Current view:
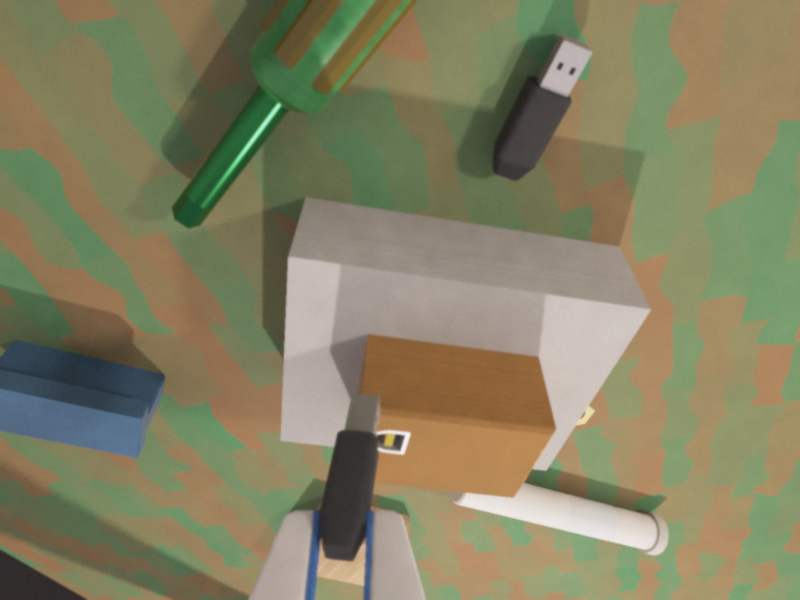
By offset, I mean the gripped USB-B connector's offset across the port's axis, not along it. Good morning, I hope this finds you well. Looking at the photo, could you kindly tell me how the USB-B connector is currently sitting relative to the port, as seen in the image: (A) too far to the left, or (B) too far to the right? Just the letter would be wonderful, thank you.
A
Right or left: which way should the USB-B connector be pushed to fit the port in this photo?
It should be pushed to the right.
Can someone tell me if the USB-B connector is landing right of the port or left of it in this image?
It's landing left of it.
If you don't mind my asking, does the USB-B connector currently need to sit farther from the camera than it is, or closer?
farther
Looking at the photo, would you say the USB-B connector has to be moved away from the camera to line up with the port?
Yes
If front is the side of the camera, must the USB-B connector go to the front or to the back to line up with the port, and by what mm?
To the back, 17.7 mm.
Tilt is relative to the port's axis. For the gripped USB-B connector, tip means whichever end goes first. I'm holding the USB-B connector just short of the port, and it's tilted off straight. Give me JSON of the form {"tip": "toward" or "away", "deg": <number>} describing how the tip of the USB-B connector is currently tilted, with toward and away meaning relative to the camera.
{"tip": "toward", "deg": 3}
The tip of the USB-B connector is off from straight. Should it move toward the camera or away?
away
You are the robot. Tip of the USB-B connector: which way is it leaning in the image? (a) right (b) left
a
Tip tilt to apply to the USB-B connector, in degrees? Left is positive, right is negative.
+5°
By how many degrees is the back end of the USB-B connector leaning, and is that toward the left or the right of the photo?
5°, toward the left.
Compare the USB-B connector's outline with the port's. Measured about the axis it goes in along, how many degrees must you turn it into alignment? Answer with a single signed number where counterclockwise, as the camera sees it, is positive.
-10 degrees
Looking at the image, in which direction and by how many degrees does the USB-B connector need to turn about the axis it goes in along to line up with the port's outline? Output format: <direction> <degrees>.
clockwise 10
